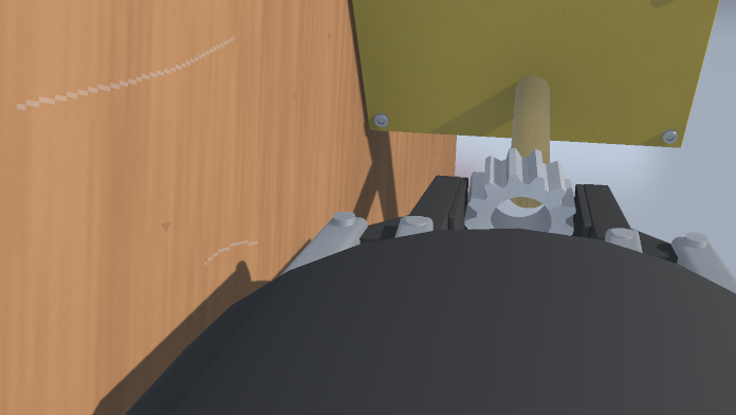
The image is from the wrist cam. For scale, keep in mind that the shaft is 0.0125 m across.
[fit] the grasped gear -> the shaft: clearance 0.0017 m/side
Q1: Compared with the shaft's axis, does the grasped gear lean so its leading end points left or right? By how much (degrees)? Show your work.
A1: Leading end at (519, 193)
10 mm back along its center line: (520, 214)
If it were straight, that would be at (518, 217)
The difference has a component of 2.2 px right
At about 3.77 px/mm, that's 2.2 / 3.77 = 0.6 mm
Its tail end leans asin(0.6 / 10) = 3° that way, so its leading end points left
=> 3 deg left

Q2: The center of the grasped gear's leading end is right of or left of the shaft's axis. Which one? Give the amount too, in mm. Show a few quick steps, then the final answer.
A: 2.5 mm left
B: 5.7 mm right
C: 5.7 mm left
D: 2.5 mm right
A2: Leading end at (519, 193), shaft at (528, 191)
Gap along the axis ≈ 7.7 mm
Pushed straight on, it lands at (520, 177)
Its miss has a component of 8.5 px left
Scale that way ≈ 3.44 px/mm
Offset = 8.5 / 3.44 = 2.5 mm
=> A

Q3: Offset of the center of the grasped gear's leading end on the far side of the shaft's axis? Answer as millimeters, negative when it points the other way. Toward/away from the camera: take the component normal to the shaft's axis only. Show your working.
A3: Leading end at (519, 193), shaft at (528, 191)
Gap along the axis ≈ 7.7 mm
Pushed straight on, it lands at (520, 177)
Its miss has a component of 14.3 px towards the camera
Scale that way ≈ 2.73 px/mm
Offset = 14.3 / 2.73 = 5.2 mm
=> -5.2

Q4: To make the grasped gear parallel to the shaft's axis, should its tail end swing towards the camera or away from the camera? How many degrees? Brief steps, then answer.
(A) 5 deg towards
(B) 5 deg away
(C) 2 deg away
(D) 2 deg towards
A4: Leading end at (519, 193)
10 mm back along its center line: (520, 214)
If it were straight, that would be at (518, 217)
The difference has a component of 2.6 px towards the camera
At about 2.87 px/mm, that's 2.6 / 2.87 = 0.9 mm
Its tail end leans asin(0.9 / 10) = 5° that way, so its leading end points away from the camera
=> B

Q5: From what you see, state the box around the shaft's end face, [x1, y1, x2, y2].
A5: [507, 174, 549, 208]

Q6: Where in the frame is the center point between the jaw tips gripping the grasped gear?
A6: (520, 208)

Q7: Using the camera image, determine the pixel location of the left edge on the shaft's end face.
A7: (507, 190)

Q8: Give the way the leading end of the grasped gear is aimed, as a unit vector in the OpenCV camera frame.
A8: [-0.01, -0.58, 0.82]

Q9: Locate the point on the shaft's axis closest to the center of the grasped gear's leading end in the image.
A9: (527, 208)
